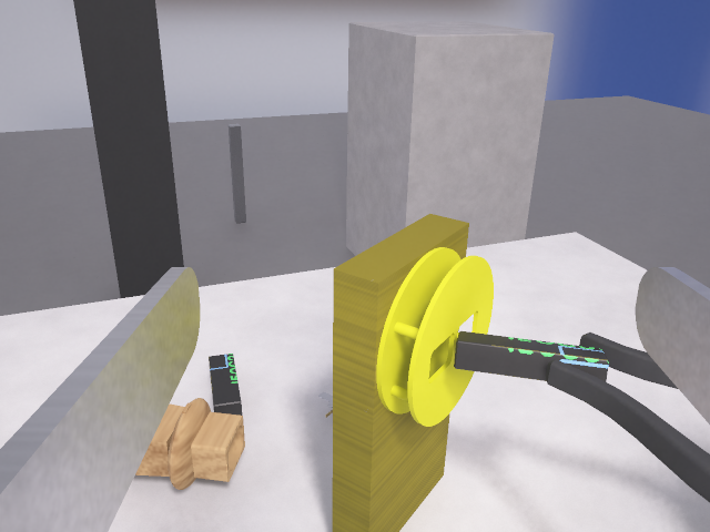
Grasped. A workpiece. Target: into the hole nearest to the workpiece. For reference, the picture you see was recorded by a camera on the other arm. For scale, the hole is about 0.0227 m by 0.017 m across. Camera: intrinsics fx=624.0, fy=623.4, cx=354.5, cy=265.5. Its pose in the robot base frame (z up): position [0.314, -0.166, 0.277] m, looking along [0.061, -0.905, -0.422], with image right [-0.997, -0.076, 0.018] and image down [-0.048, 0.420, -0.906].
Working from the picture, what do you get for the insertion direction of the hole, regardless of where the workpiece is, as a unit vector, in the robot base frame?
[0.86, -0.51, 0.00]
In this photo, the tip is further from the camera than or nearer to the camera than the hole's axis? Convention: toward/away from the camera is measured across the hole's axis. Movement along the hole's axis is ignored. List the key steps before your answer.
Tip at [456, 349], hole at [441, 358]
Gap along the axis ≈ 4.3 mm
Pushed straight in, it lands at [447, 346]
Its miss has a component of 1.7 px further from the camera
Scale that way ≈ 0.79 px/mm
Offset = 1.7 / 0.79 = 2.2 mm
Final answer: further
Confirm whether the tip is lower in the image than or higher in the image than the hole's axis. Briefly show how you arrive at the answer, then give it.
Tip at [456, 349], hole at [441, 358]
Gap along the axis ≈ 4.3 mm
Pushed straight in, it lands at [447, 346]
Its miss has a component of 13.3 px toward the top of the picture
Scale that way ≈ 2.23 px/mm
Offset = 13.3 / 2.23 = 6.0 mm
Final answer: higher
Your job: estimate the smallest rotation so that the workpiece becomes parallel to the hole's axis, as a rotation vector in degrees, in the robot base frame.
[0, -1, -21]
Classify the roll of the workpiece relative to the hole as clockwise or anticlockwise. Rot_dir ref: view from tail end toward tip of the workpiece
clockwise
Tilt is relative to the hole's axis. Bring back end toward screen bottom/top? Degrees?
Toward screen bottom, 12°
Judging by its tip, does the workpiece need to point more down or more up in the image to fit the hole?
up
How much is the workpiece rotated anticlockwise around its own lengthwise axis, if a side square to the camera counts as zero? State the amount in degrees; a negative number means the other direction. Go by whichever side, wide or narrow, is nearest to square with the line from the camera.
16
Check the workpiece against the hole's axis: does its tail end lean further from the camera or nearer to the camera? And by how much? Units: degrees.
17 deg further
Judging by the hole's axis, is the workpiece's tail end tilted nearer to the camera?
no
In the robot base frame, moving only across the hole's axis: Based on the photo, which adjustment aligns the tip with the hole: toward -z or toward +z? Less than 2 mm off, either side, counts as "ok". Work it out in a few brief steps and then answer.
Move toward the bottom of the picture ≈ 6.0 mm, along [0.29, 0.49, -0.82]
Move further from the camera ≈ -2.2 mm, along [-0.42, -0.71, -0.57]
z: 6.0 × -0.82 + -2.2 × -0.57 = -3.7 mm
Final answer: -z
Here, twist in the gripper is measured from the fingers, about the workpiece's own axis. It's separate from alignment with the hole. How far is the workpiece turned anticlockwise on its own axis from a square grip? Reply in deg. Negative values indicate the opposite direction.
-16
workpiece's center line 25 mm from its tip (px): [513, 356]
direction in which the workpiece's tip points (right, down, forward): [-0.97, -0.10, 0.22]
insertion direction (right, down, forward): [-0.82, -0.25, 0.51]
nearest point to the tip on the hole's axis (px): [450, 361]
